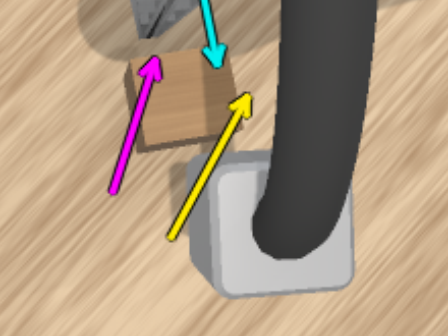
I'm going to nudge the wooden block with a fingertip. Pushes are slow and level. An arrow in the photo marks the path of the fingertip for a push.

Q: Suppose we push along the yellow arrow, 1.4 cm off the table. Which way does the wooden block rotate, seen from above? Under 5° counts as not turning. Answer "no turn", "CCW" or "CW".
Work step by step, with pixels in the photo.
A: The push goes from (171, 237) to (247, 97).
In the photo, it goes mostly up.
The center of mass is at (179, 101).
The push's line passes right of the center of mass.
Pushing up, right of the center of mass, turns it counterclockwise.
Answer: CCW
